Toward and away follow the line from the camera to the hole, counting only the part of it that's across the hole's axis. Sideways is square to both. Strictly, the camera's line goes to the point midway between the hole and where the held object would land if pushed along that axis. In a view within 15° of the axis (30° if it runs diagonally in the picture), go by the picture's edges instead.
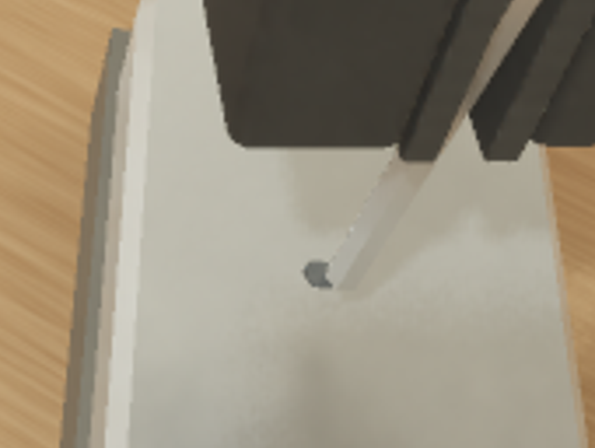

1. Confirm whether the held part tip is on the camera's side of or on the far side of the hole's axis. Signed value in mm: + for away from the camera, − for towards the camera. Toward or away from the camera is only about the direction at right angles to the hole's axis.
-4.9
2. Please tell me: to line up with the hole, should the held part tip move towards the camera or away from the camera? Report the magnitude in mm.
4.9 mm away
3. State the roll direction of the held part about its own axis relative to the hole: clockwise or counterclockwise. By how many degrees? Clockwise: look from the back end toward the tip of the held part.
Unclear from this view: somewhere between 8° clockwise and 22° counterclockwise. A closer look or another angle would help.
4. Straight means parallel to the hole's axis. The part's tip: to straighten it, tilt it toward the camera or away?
Toward, by 9°.
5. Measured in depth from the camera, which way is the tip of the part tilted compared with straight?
Away from the camera
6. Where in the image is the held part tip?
x=342, y=276
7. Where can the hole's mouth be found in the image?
x=320, y=274
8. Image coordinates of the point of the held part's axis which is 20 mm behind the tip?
x=429, y=133
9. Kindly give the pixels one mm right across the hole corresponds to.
12.0
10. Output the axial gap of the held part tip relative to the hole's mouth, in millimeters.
6.6
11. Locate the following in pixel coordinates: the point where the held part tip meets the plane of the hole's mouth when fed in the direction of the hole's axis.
x=317, y=322
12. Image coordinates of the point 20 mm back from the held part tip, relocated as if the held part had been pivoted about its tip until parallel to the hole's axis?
x=440, y=99
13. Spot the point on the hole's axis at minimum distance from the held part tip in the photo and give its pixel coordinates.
x=346, y=226
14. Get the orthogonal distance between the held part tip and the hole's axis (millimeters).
5.1
